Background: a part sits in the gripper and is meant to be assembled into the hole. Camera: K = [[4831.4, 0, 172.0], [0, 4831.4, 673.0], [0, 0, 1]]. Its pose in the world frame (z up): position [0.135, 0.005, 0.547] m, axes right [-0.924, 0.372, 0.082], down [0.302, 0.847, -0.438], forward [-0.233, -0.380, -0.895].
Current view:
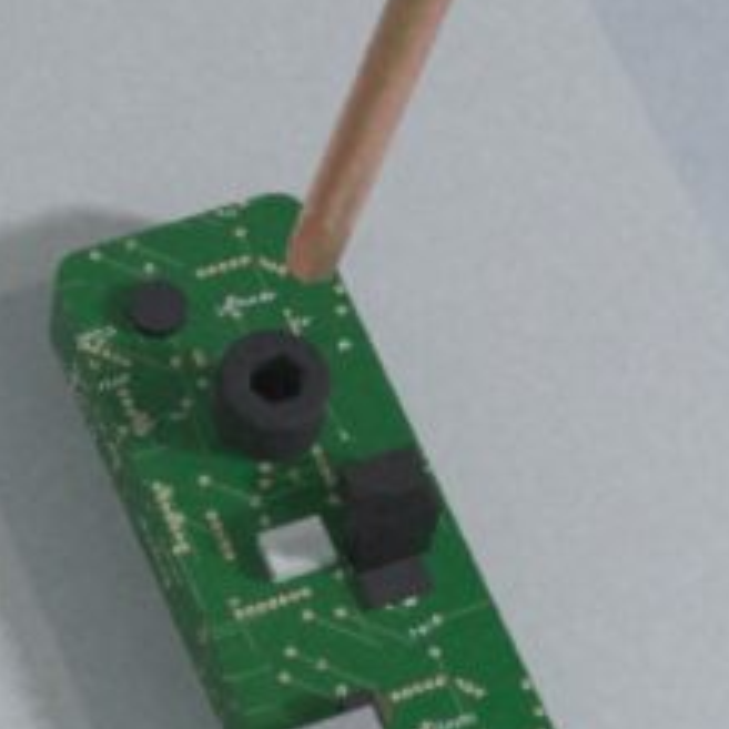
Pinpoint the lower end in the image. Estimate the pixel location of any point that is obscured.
(308, 264)
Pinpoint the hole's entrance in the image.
(275, 377)
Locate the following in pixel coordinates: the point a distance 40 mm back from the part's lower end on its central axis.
(408, 25)
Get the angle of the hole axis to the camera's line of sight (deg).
30.1 degrees
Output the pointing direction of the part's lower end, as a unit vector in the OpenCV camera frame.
[-0.24, 0.55, 0.80]
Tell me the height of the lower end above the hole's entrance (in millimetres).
28 mm
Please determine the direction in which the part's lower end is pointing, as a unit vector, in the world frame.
[0.20, 0.07, -0.98]
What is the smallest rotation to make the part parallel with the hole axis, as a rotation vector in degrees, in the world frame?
[-4, 11, 0]
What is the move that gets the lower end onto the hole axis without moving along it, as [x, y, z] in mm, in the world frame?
[0.3, -1.6, 0.0]
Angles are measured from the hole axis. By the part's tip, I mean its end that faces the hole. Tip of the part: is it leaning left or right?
Left.
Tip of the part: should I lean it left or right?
Right.
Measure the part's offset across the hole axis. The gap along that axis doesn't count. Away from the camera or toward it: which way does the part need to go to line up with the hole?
away
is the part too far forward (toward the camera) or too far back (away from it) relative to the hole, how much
too far forward, 1 mm
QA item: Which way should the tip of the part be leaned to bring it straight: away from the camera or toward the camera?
The tip should be leaned 9.8° away from the camera.
